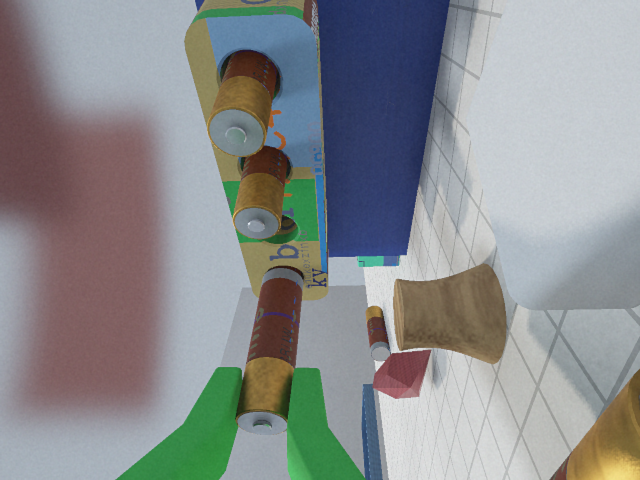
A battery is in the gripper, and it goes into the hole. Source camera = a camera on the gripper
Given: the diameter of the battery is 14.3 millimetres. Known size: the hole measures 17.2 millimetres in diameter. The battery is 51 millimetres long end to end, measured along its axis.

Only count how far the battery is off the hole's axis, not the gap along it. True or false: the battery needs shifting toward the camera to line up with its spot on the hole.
False
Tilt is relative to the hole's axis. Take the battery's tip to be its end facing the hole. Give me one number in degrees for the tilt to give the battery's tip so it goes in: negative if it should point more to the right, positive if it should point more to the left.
+3°
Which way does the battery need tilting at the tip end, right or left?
Left
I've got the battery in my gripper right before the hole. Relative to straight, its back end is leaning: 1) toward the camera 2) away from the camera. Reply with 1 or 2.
1
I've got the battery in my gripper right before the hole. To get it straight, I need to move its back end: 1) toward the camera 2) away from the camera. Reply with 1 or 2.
2
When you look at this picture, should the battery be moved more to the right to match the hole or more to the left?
left
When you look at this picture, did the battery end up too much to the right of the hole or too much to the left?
right
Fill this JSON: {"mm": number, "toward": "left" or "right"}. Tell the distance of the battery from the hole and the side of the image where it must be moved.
{"mm": 4.3, "toward": "left"}
